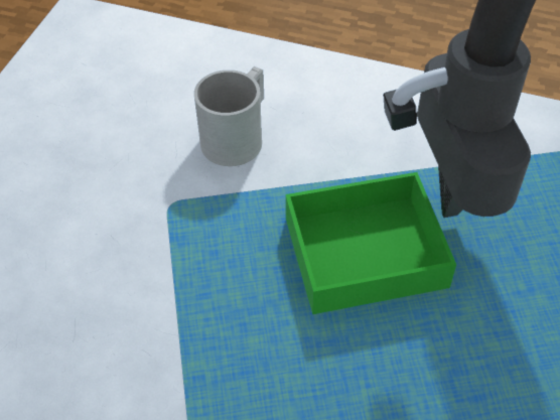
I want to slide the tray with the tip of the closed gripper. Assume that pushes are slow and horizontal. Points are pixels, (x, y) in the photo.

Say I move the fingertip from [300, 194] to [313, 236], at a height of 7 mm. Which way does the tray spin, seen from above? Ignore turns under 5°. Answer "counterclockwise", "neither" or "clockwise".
counterclockwise
